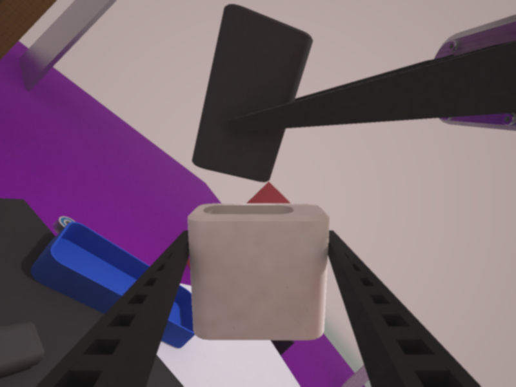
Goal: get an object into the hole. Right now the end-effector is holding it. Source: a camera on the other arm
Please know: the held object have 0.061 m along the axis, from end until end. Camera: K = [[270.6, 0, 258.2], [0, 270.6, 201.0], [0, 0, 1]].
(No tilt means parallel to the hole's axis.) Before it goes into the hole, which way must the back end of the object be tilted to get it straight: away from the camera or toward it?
The back end must be tilted 9° away from the camera.
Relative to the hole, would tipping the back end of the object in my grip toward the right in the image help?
No
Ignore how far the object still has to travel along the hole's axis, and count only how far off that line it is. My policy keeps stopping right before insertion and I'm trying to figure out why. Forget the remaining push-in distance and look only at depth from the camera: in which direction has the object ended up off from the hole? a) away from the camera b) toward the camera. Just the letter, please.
a
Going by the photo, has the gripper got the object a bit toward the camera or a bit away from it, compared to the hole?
A bit away from the camera, 15.5 mm.
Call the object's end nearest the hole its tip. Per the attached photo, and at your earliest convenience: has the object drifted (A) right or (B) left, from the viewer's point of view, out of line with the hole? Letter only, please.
B
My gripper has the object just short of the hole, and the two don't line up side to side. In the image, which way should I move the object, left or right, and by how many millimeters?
Right, 7.5 mm
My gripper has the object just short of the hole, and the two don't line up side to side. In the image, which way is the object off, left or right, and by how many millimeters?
Left, 7.5 mm
